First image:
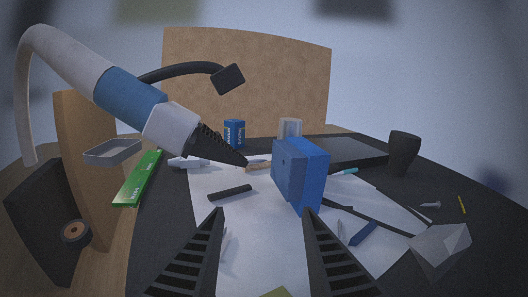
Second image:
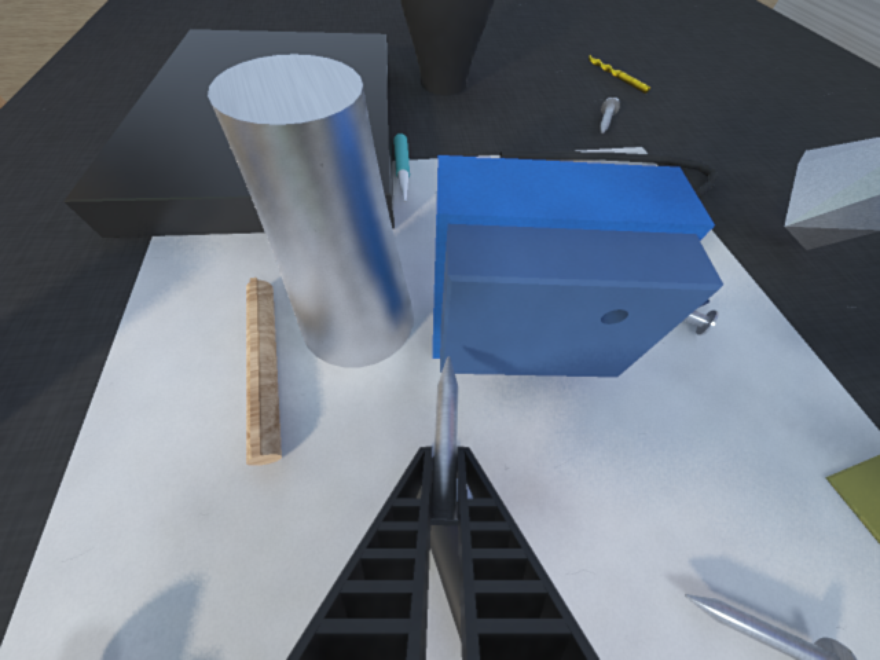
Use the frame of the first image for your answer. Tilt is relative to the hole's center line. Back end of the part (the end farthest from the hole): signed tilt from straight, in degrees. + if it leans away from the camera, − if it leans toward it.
4°
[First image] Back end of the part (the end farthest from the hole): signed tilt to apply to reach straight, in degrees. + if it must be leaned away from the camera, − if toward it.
-4°
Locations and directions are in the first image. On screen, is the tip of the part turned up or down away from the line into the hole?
up
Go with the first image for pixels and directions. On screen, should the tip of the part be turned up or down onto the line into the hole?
down
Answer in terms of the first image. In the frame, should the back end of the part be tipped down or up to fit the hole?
up
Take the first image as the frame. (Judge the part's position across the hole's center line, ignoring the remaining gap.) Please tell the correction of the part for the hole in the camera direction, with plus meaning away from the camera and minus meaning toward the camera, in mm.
-42.8 mm
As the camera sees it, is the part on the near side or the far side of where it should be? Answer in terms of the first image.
the far side
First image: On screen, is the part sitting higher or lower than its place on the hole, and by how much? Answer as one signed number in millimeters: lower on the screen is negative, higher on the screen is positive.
+3.6 mm
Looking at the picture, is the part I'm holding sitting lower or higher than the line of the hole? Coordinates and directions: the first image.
higher
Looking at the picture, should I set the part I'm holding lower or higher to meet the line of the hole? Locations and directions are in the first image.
lower
